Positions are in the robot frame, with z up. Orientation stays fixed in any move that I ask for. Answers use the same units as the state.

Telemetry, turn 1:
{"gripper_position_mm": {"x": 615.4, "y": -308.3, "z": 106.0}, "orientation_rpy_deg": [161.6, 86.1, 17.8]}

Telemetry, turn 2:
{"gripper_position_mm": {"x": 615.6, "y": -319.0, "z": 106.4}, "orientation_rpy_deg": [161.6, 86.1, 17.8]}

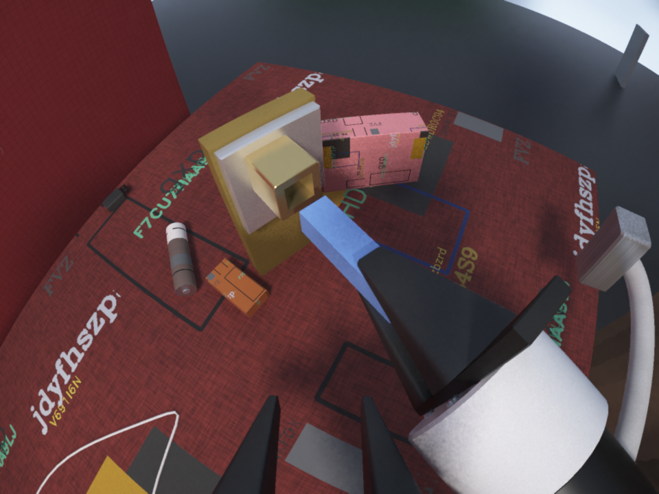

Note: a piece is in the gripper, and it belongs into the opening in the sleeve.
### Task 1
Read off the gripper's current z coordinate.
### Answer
106.4

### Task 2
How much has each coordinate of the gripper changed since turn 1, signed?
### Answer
{"x": 0.2, "y": -10.7, "z": 0.4}
